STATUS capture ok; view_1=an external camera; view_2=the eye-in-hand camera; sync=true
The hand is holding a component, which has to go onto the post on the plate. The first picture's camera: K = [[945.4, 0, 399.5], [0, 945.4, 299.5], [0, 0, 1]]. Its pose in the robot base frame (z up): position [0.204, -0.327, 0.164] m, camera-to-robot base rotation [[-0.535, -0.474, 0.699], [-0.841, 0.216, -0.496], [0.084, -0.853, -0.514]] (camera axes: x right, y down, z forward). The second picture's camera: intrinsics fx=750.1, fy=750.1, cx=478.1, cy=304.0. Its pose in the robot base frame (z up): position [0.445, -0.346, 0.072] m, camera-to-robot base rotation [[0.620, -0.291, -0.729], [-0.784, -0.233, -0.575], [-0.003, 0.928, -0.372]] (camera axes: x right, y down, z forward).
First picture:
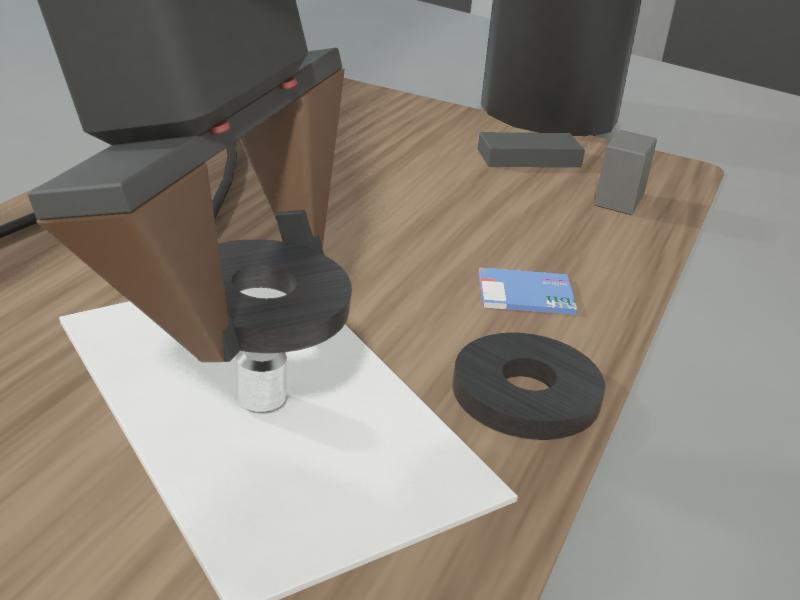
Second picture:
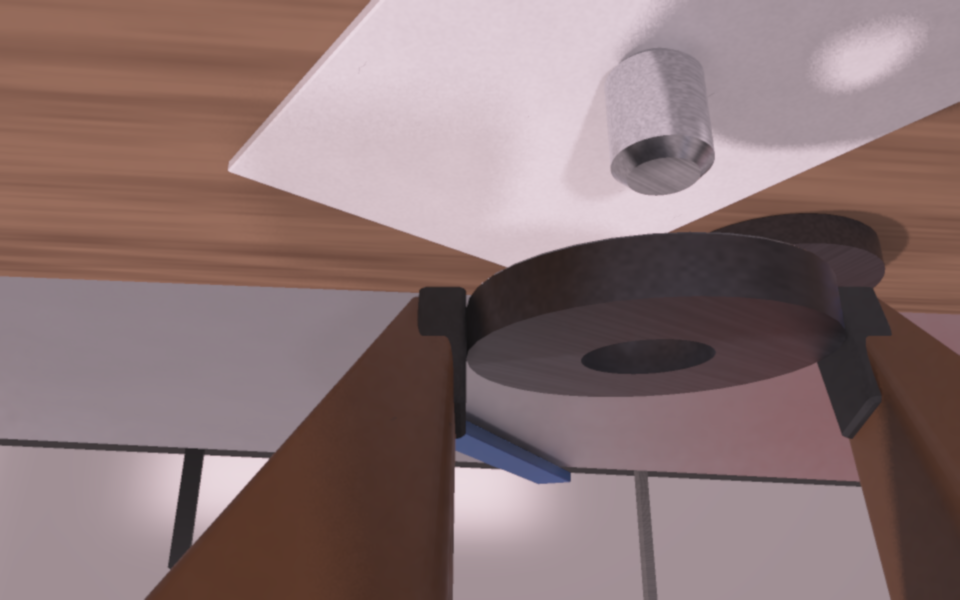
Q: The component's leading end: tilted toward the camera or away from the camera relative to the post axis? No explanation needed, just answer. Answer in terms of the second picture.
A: toward

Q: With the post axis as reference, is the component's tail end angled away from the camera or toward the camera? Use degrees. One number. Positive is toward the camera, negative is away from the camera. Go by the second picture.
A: -3

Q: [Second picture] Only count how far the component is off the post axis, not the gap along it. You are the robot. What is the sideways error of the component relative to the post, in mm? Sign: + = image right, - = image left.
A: -4.0 mm

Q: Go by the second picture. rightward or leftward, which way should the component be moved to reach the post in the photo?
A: rightward

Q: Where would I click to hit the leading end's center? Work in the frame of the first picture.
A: (262, 304)

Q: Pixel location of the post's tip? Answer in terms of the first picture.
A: (261, 351)

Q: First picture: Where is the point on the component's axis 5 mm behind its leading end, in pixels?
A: (263, 287)

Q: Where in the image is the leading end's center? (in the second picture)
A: (642, 305)

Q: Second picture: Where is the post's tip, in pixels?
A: (663, 177)

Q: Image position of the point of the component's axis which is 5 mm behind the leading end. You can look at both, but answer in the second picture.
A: (646, 344)

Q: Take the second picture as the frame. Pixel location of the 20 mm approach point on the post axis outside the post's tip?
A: (678, 320)

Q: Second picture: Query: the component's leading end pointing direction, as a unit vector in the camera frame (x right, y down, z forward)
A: [-0.01, -0.94, 0.33]

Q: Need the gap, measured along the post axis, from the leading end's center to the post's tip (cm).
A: 1.73 cm

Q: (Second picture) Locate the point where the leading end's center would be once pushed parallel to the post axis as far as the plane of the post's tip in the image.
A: (632, 185)

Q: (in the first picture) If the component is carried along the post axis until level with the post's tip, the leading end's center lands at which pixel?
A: (262, 360)

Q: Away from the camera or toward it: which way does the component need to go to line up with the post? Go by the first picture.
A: away
